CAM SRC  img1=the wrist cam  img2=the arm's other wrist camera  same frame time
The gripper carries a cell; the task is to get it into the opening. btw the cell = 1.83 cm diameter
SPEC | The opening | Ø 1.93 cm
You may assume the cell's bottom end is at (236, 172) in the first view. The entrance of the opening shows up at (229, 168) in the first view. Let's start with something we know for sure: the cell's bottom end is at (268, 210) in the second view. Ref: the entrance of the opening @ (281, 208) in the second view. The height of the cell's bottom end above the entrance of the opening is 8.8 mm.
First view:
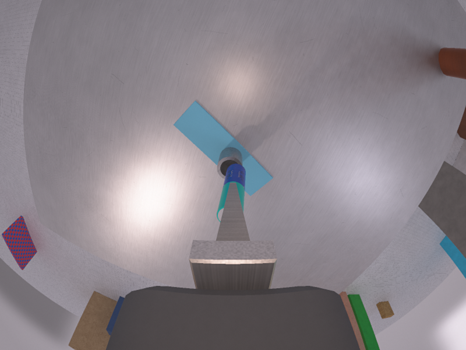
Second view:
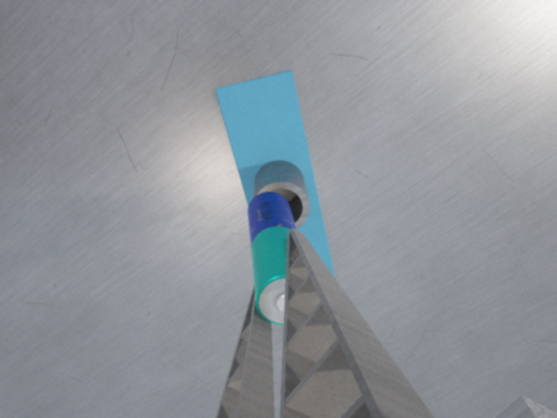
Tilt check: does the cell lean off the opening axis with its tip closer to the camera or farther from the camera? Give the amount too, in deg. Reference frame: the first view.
closer, 3°
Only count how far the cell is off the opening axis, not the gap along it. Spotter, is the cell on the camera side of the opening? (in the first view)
Yes
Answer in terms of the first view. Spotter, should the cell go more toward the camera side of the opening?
No
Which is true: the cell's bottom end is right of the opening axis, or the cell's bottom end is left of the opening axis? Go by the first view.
right
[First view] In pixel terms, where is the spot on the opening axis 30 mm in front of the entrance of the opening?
(228, 183)
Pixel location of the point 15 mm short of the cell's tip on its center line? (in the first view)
(235, 180)
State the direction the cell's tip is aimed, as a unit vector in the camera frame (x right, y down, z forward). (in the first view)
[0.08, -0.48, 0.88]
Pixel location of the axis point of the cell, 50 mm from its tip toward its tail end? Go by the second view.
(281, 274)
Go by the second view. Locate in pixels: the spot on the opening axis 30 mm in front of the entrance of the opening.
(284, 240)
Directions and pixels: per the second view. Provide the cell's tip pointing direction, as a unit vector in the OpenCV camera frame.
[-0.10, -0.41, 0.91]
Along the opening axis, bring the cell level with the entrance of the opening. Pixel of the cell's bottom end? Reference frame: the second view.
(268, 202)
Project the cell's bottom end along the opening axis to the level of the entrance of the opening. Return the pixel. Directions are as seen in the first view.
(236, 168)
